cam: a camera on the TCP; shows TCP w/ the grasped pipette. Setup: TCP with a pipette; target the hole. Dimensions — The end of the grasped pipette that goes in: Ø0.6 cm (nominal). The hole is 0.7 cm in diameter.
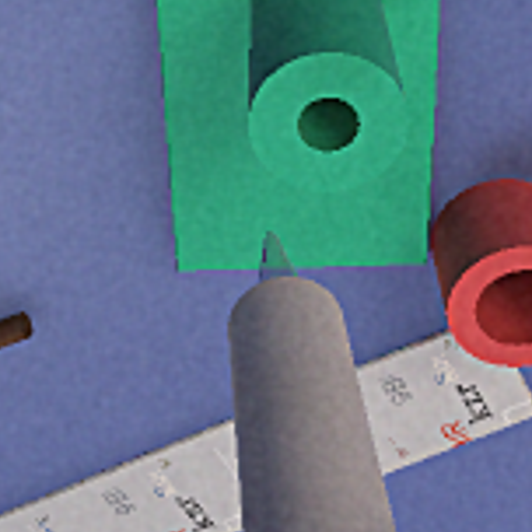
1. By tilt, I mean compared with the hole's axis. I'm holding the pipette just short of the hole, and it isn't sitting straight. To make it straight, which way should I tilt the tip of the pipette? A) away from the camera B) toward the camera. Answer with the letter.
B
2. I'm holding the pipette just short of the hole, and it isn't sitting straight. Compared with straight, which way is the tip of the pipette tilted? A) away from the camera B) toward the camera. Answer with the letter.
A
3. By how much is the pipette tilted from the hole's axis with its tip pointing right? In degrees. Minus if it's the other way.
-4.3
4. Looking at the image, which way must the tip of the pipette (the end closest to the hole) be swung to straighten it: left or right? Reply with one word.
right
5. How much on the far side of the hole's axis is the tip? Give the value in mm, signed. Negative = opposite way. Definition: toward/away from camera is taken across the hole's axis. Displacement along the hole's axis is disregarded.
5.2
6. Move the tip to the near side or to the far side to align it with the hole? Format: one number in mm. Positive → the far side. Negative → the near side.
-5.2
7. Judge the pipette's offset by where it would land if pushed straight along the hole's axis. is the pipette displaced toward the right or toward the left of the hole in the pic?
toward the left
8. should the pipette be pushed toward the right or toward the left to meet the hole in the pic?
toward the right
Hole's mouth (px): (328, 124)
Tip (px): (271, 236)
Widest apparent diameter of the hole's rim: 62 px
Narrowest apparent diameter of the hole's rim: 54 px
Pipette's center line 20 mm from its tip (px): (288, 347)
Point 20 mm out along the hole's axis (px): (339, 226)
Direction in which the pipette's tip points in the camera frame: [-0.09, -0.36, 0.93]
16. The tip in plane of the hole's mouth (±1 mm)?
No
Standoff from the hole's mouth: 13.6 mm
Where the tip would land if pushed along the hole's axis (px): (269, 167)
